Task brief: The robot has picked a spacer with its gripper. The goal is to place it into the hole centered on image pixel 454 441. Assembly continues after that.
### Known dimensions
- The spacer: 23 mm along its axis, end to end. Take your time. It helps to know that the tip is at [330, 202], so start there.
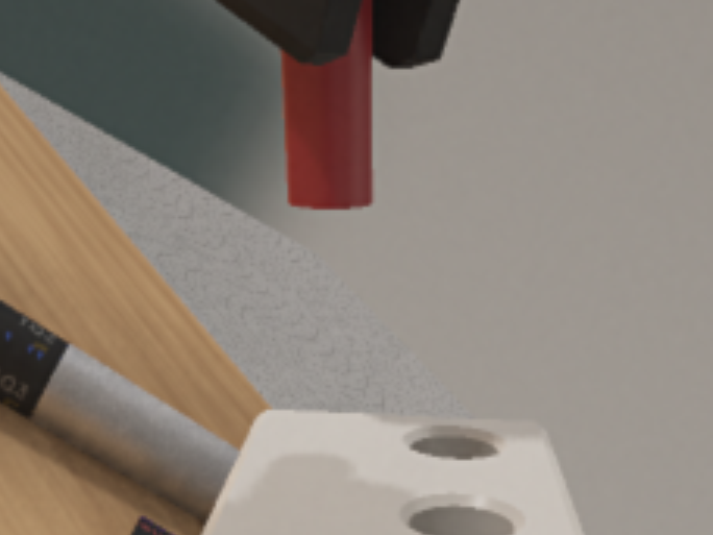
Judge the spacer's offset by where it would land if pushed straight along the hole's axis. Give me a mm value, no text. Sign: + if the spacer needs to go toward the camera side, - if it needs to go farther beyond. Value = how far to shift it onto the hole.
3

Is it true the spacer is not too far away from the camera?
No

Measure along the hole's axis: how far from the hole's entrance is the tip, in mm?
23 mm

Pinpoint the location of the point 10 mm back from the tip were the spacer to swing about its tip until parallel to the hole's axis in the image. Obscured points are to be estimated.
[330, 87]

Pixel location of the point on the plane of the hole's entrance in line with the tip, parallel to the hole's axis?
[329, 429]

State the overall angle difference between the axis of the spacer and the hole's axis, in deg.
3
